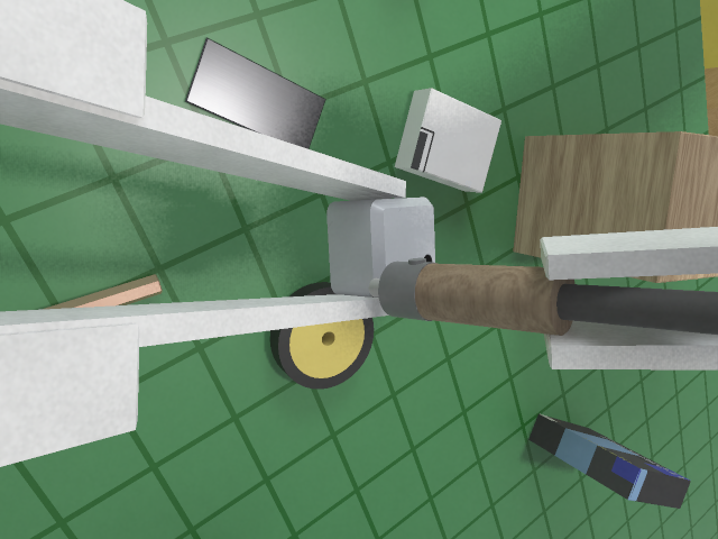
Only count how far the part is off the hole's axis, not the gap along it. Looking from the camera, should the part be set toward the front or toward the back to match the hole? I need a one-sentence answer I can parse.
It should be set toward the back.
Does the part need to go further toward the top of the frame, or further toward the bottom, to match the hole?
Further toward the top
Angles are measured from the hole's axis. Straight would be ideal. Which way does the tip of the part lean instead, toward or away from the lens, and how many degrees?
Away from the lens, 4°
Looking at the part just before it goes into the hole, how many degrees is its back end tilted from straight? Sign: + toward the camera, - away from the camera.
+4°
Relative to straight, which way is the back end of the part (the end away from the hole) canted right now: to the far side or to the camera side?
Camera side
